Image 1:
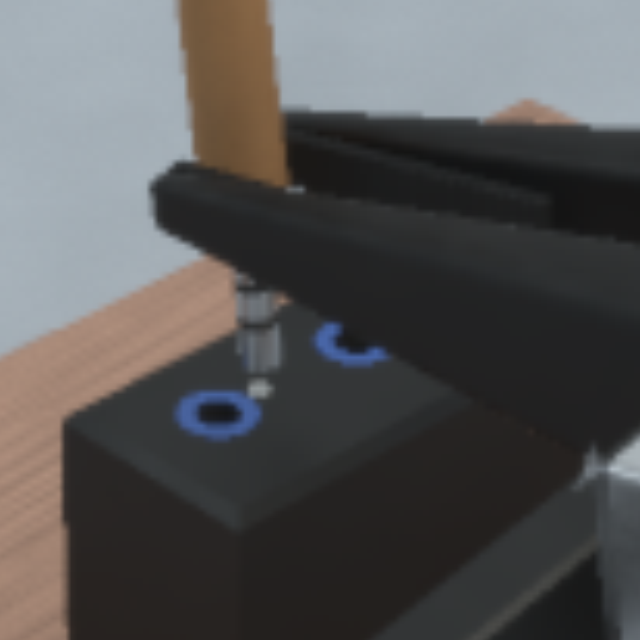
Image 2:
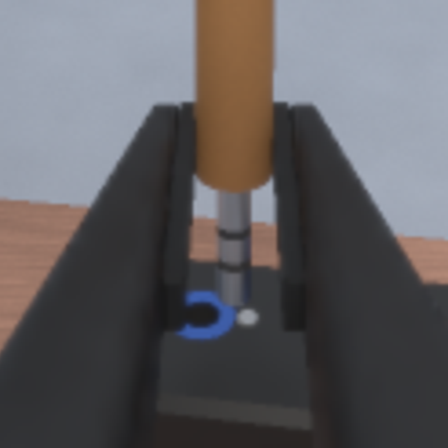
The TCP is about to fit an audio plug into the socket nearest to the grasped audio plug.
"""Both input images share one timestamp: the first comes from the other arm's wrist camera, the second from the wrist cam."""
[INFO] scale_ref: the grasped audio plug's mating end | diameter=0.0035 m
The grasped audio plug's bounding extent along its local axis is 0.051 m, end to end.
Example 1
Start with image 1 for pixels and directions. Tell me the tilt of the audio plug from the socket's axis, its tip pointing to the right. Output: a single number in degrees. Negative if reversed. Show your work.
Tip at [263, 366]
30 mm back along its center line: [226, 38]
If it were straight, that would be at [261, 49]
The difference has a component of 34.8 px to the left
At about 12.4 px/mm, that's 34.8 / 12.4 = 2.8 mm
Its rear end leans asin(2.8 / 30) = 5° that way, so its tip points to the right
So: 5
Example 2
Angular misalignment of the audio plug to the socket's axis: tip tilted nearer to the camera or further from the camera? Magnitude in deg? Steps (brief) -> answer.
Tip at [263, 366]
30 mm back along its center line: [226, 38]
If it were straight, that would be at [261, 49]
The difference has a component of 12.8 px further from the camera
At about 5.83 px/mm, that's 12.8 / 5.83 = 2.2 mm
Its rear end leans asin(2.2 / 30) = 4° that way, so its tip points nearer to the camera
So: nearer, 4°
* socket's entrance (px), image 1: [218, 413]
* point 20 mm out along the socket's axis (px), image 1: [216, 206]
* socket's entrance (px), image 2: [201, 315]
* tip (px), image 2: [233, 300]
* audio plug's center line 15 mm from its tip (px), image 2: [234, 163]
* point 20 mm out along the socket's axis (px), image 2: [199, 149]
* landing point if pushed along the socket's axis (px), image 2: [233, 330]
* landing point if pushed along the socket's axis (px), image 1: [263, 405]
